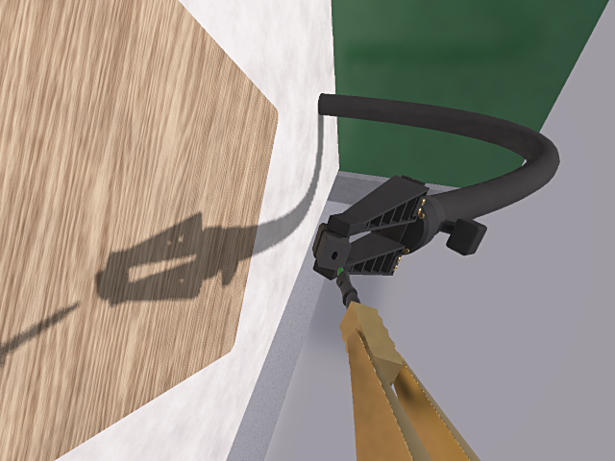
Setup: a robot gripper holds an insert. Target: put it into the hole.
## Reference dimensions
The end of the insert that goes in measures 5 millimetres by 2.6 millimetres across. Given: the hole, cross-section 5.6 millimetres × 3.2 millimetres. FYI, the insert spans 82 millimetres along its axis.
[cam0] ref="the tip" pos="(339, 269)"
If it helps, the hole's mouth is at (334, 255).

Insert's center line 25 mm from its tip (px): (347, 290)
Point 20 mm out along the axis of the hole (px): (340, 272)
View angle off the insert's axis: 26°
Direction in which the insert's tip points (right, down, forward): [-0.07, -0.30, 0.95]
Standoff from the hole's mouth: 16.1 mm
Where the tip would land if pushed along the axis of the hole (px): (334, 256)
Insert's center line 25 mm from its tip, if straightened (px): (347, 294)
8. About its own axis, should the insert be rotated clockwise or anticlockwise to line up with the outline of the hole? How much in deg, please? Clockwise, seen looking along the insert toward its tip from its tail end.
Unclear from this view: probably between 4° clockwise and 27° anticlockwise. A closer look or another angle would help.
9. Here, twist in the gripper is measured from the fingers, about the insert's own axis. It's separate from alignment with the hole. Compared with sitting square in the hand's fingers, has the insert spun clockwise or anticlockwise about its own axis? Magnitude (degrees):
Hard to tell from this view: probably between 1° anticlockwise and 33° anticlockwise. A closer look or another angle would help.
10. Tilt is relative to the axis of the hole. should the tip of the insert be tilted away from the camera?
no
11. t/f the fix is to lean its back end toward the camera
false
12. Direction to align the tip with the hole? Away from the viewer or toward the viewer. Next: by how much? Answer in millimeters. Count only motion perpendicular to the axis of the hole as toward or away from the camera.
0.4 mm toward
